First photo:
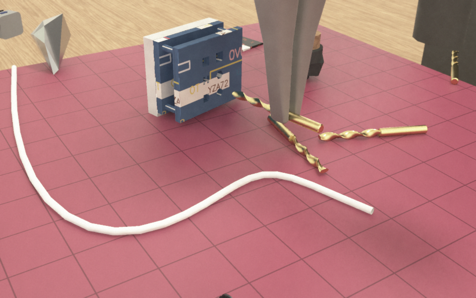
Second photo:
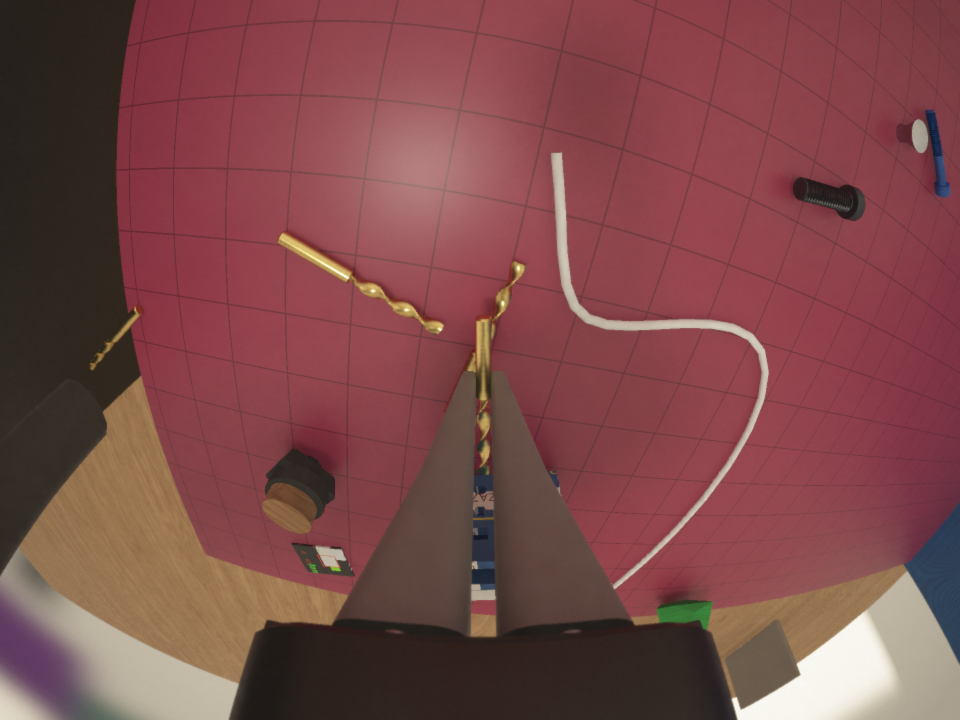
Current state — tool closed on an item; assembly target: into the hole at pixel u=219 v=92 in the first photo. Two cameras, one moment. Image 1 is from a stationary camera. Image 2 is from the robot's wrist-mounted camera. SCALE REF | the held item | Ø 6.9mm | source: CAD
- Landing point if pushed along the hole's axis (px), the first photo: (217, 86)
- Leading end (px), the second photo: (483, 472)
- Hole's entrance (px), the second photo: (480, 490)

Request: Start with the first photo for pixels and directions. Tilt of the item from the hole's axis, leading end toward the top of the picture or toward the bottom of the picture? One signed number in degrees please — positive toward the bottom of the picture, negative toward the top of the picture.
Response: -1
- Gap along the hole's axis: 19.6 mm

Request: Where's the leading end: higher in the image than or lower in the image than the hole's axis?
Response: Higher

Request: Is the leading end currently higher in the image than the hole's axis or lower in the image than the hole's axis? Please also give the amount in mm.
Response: 3.8 mm higher
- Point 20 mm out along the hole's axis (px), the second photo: (477, 464)
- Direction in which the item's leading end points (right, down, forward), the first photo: [-0.69, -0.35, 0.63]
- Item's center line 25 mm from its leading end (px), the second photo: (483, 435)

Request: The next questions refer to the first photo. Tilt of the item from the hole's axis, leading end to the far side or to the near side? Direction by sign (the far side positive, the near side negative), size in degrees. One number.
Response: +3

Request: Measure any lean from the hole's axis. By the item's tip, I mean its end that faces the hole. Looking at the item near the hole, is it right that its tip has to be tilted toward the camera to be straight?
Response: Yes
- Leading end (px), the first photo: (234, 93)
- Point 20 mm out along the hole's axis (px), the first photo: (237, 99)

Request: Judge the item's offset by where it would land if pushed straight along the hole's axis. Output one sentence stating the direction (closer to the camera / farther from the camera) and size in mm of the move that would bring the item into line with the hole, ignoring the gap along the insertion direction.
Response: Move it 5.7 mm farther from the camera.

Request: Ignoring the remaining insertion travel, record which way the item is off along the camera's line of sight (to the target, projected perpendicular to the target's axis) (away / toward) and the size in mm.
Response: Toward, 5.7 mm
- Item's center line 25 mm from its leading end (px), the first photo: (257, 102)
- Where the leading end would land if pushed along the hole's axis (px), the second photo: (485, 498)
